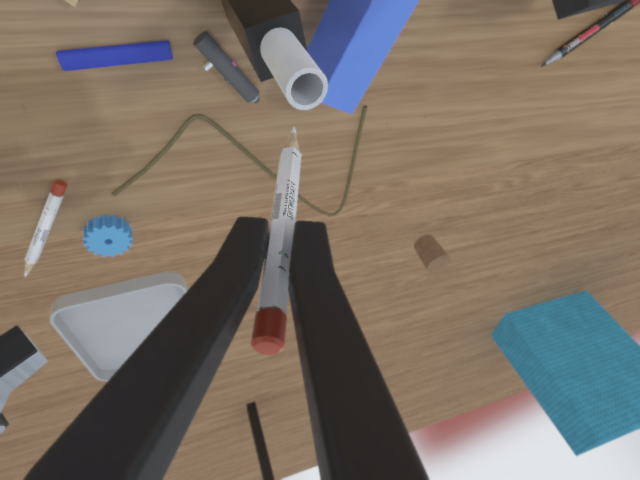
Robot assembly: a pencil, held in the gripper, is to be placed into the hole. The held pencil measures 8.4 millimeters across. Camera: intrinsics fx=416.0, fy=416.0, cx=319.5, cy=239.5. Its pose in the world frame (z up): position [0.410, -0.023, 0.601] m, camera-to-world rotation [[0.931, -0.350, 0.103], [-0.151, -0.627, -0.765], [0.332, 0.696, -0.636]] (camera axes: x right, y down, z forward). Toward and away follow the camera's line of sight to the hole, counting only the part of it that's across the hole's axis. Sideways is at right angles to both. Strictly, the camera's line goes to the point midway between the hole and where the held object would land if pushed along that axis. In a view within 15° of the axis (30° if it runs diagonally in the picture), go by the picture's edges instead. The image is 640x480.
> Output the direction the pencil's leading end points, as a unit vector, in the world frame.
[0.35, -0.07, -0.94]
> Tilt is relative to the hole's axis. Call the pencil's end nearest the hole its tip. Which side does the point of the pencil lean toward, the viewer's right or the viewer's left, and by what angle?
The viewer's right, 18.0°
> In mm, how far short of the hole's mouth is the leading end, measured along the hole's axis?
2.7 mm
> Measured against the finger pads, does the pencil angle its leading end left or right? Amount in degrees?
0.0°
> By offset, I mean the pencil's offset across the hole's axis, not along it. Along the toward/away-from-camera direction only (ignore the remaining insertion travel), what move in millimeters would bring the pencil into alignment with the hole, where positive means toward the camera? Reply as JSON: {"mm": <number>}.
{"mm": 9.5}
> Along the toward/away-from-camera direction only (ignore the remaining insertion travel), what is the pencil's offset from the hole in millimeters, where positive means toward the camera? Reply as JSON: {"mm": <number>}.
{"mm": -9.5}
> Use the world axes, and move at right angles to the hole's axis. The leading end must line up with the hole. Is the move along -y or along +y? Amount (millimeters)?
+y, 12.6 mm
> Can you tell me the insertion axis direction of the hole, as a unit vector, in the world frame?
[0.00, 0.00, -1.00]
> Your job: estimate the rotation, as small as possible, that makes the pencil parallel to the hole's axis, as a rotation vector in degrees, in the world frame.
[4, 20, 0]
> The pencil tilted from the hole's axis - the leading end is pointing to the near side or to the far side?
Far side
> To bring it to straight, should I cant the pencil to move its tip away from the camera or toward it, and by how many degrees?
Tip toward the camera, 10.4°
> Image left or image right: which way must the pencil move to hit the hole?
Image right
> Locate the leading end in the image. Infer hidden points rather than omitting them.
(294, 128)
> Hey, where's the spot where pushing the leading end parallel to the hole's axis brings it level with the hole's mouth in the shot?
(292, 124)
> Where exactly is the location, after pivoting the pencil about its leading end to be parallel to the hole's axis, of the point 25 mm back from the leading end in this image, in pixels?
(313, 163)
